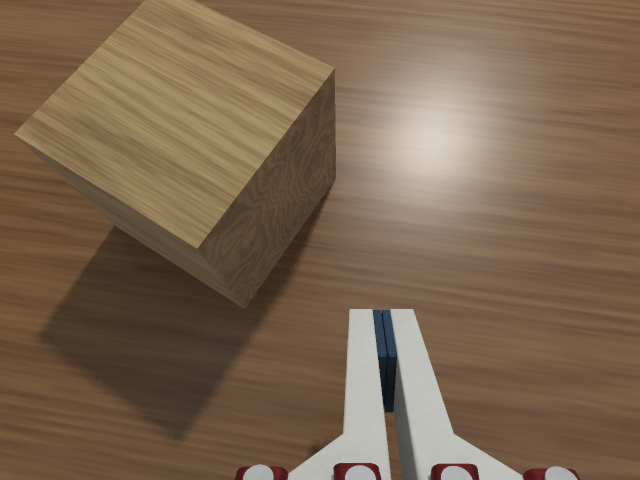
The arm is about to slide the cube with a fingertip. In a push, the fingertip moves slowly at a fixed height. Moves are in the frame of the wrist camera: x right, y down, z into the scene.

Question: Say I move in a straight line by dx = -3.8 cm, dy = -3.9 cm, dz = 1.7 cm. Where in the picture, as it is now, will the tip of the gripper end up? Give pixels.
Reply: (234, 183)

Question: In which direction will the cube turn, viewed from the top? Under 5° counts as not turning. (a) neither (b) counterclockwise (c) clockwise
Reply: a
